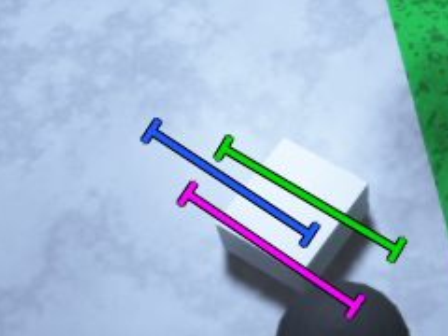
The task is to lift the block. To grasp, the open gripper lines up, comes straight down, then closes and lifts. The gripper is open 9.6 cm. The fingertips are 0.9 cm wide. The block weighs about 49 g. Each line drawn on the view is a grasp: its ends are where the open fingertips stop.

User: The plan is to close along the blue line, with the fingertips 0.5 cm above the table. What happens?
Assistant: A finger hits the block on the way in.
